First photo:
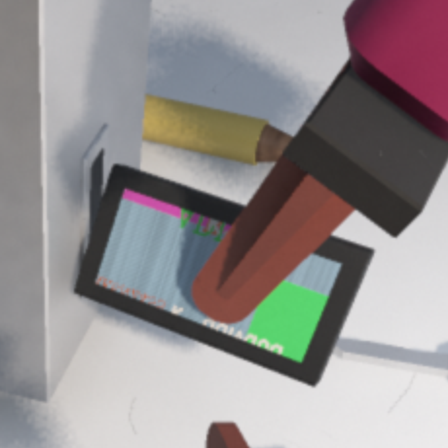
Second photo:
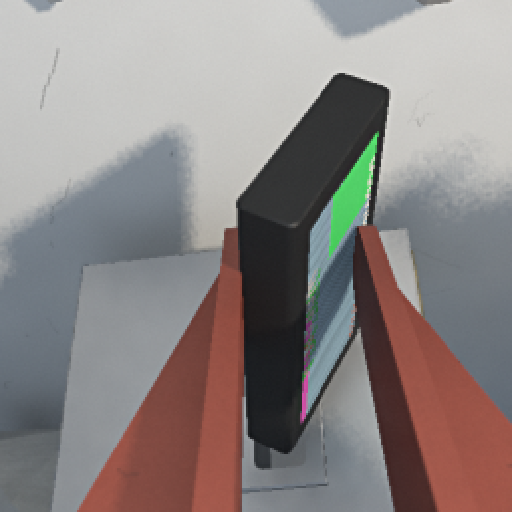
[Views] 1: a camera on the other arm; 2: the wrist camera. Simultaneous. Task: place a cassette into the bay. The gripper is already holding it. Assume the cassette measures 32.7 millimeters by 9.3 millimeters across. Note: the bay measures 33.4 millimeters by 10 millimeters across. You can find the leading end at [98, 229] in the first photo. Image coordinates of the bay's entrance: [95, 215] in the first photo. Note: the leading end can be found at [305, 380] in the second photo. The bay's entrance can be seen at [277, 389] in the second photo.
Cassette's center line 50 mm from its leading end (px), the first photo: [290, 299]
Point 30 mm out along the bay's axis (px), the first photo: [212, 238]
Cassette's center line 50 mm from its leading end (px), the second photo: [315, 205]
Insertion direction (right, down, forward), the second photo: [0.14, 0.61, 0.78]
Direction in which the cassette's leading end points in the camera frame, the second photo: [0.00, 0.66, 0.75]
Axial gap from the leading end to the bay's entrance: 3 mm
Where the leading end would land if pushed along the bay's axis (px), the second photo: [307, 386]
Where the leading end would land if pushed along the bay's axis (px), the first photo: [87, 227]

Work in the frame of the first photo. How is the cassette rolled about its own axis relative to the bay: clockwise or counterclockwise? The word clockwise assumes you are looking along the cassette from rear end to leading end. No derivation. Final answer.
Clockwise

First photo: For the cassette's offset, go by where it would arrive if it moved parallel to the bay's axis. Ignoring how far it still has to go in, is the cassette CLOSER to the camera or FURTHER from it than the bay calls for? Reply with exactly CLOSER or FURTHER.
CLOSER

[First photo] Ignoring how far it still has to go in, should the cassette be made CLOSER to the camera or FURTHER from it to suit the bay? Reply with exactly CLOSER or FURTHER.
FURTHER

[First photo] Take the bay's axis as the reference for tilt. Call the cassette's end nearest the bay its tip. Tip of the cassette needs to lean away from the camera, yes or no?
No

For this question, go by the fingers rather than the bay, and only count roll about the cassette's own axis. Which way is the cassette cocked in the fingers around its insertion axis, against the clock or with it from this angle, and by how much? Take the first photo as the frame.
With the clock, 29°

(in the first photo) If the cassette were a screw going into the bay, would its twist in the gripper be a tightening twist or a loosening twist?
It would be a tightening twist of 29 degrees.
